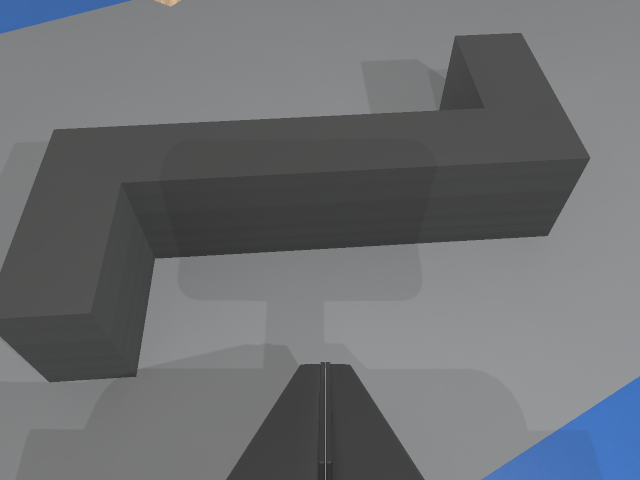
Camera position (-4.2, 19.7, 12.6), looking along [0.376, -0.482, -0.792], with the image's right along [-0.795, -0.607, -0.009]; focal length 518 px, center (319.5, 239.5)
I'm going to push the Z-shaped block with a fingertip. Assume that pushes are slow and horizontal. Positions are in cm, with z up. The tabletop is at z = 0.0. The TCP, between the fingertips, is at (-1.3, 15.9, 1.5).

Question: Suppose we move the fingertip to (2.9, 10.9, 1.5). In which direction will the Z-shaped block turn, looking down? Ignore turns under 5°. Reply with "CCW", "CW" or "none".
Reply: none

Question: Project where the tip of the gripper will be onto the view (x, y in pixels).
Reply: (315, 169)

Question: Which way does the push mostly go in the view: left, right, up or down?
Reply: up

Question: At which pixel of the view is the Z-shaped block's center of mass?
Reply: (314, 185)
